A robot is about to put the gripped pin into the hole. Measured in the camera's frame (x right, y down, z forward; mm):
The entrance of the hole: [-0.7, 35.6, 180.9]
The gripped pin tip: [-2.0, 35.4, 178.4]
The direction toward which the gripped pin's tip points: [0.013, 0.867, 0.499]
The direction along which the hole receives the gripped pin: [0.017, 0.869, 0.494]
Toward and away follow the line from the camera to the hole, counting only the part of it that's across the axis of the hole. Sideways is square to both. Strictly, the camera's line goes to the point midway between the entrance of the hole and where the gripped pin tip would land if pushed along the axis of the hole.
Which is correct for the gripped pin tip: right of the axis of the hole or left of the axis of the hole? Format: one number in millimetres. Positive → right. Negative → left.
-1.4

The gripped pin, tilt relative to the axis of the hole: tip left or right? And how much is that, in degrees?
left, 0.2°

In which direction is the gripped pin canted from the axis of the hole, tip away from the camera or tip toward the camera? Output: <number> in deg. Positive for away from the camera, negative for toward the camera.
0.3

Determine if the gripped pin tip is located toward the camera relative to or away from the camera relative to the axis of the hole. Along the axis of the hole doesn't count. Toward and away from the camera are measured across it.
toward
